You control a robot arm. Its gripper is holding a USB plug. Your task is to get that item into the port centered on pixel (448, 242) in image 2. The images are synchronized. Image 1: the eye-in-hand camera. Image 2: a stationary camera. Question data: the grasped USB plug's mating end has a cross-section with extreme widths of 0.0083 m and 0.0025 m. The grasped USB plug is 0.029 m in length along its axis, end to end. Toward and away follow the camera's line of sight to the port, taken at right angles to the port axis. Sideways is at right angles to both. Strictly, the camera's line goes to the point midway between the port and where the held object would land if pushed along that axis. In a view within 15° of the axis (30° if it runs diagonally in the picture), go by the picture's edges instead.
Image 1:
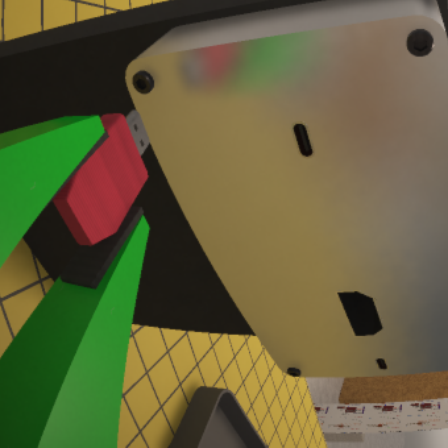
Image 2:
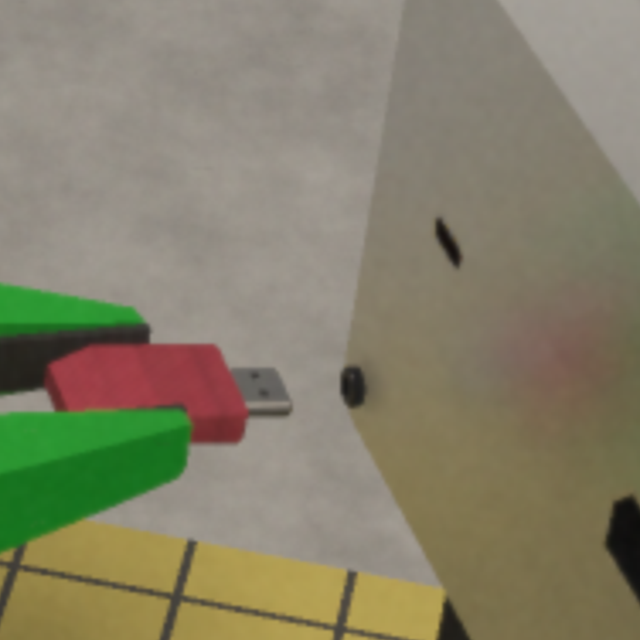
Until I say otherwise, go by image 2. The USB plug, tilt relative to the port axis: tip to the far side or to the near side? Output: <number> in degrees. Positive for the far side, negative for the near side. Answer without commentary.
3
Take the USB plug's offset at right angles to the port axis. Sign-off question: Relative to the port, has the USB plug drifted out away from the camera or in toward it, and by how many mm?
Out away from the camera, 28.6 mm
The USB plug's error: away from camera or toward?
Away from the camera.
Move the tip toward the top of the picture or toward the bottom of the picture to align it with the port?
up
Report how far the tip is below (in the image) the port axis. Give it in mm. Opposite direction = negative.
16.6
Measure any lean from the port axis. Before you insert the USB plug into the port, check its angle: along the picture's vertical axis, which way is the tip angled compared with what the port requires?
Down
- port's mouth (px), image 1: [303, 140]
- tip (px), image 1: [140, 127]
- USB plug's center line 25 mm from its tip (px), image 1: [84, 205]
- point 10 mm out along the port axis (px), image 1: [294, 167]
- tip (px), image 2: [282, 391]
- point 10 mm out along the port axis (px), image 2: [368, 247]
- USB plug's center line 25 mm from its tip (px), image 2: [90, 396]
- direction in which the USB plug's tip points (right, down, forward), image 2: [0.95, -0.02, 0.32]
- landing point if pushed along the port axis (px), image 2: [374, 384]
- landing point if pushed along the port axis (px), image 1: [164, 99]
